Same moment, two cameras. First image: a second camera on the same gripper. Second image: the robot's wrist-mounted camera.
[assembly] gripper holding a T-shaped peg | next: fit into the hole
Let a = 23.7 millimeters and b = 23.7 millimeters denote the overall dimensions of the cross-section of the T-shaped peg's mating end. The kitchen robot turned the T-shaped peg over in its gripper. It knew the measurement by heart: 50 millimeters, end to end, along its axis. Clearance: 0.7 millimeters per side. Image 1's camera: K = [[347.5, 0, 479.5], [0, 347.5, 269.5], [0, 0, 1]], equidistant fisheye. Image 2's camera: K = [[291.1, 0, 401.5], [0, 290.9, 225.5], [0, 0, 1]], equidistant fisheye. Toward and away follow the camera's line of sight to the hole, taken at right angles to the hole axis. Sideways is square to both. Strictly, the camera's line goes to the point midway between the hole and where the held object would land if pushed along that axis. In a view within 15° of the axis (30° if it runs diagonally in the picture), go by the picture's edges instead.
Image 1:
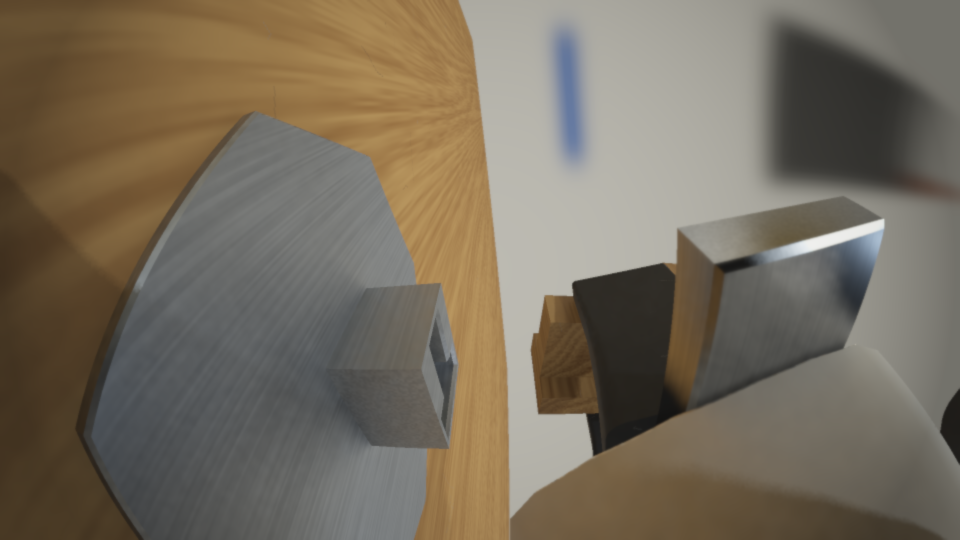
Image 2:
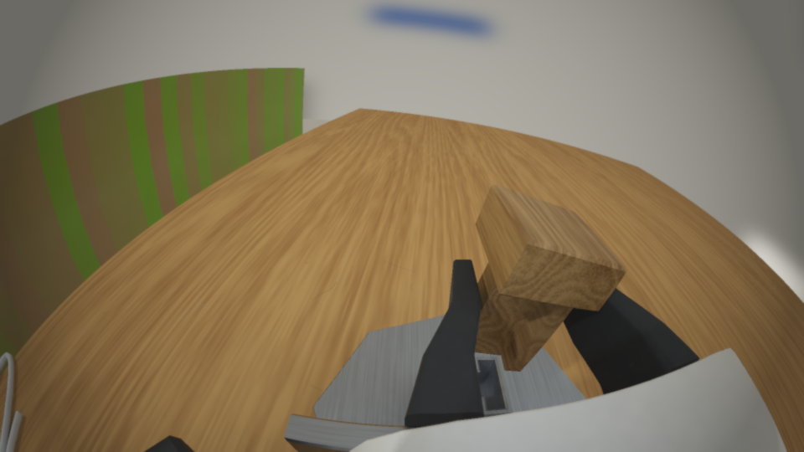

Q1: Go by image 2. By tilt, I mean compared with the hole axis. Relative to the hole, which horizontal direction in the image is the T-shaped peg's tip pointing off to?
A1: Left

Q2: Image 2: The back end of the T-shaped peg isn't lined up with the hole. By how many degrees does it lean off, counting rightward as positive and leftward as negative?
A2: +7°

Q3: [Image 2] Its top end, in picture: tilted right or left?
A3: right

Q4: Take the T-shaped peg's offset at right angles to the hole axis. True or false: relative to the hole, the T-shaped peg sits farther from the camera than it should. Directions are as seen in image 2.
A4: True

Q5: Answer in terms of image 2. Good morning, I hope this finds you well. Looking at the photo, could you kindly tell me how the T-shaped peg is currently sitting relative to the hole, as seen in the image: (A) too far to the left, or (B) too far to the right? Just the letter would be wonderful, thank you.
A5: A

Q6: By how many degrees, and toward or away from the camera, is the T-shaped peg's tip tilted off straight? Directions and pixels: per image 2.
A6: 5 degrees, toward the camera.

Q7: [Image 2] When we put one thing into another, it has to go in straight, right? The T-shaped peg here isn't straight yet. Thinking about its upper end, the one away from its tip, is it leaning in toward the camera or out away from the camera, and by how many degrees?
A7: Out away from the camera, 5 degrees.
